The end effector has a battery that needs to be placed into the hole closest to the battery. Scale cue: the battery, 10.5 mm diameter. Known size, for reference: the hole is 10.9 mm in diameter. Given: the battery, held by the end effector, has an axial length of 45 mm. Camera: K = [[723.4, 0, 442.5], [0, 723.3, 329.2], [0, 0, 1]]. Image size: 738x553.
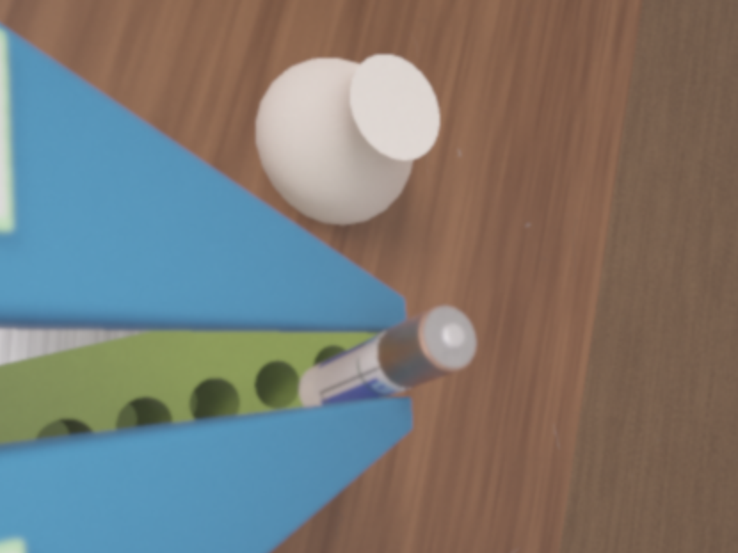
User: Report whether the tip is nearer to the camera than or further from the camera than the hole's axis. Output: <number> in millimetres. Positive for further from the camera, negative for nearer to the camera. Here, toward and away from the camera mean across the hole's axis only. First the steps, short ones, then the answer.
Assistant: Tip at x=323, y=391, hole at x=277, y=384
Gap along the axis ≈ 23.3 mm
Pushed straight in, it lands at x=274, y=392
Its miss has a component of 3.2 px nearer to the camera
Scale that way ≈ 4.19 px/mm
Offset = 3.2 / 4.19 = 0.8 mm
Answer: -0.8
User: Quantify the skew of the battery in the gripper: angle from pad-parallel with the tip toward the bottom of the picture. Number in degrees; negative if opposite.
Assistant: +10
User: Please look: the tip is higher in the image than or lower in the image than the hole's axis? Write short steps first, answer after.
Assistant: Tip at x=323, y=391, hole at x=277, y=384
Gap along the axis ≈ 23.3 mm
Pushed straight in, it lands at x=274, y=392
Its miss has a component of 8.1 px toward the bottom of the picture
Scale that way ≈ 4.47 px/mm
Offset = 8.1 / 4.47 = 1.8 mm
Answer: lower
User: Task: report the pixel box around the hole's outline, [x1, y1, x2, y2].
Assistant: [254, 360, 299, 408]
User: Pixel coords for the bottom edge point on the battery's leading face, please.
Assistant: x=325, y=417
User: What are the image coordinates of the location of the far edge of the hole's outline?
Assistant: x=300, y=383
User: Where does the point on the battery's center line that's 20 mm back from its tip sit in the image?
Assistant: x=372, y=370
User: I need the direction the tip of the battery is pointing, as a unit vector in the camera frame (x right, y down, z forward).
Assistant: [-0.57, 0.26, 0.78]
